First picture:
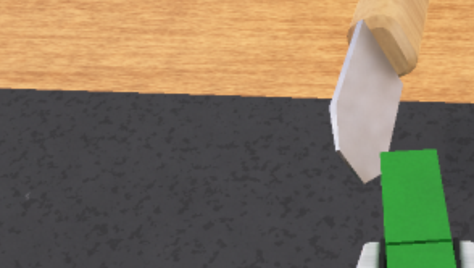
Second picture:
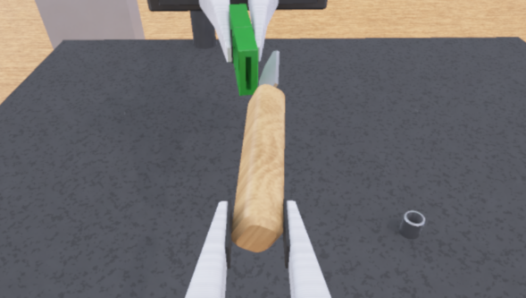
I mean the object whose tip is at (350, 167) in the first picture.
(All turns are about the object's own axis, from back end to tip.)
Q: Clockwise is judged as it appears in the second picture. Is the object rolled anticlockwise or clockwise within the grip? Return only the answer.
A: Clockwise
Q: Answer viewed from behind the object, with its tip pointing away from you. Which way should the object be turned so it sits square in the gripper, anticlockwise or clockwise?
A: Anticlockwise
